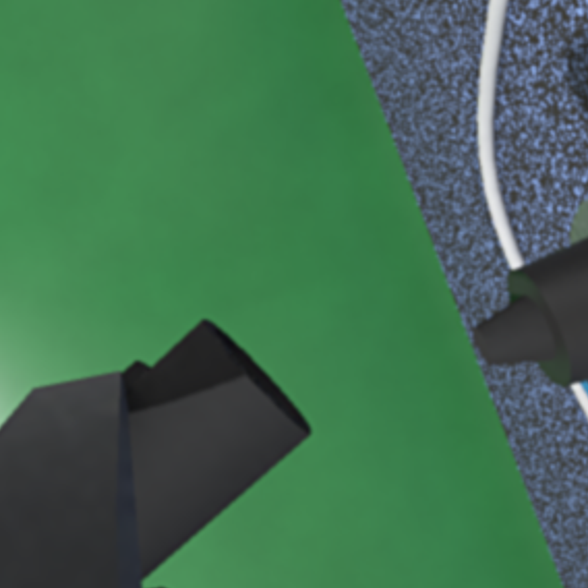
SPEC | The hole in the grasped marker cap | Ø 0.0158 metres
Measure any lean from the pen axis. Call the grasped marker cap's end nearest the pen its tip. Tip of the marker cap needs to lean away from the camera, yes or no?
Yes
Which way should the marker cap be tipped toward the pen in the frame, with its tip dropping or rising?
dropping
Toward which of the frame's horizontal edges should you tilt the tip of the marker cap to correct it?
Toward the bottom edge
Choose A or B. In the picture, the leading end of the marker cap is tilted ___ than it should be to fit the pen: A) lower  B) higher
B
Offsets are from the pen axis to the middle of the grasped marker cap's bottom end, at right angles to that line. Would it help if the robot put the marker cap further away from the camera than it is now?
No
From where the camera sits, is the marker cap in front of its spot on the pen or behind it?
behind
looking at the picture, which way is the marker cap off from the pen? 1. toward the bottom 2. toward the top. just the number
2
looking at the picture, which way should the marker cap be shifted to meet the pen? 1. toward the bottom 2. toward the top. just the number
1
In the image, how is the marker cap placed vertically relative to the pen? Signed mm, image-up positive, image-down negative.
+5.4 mm
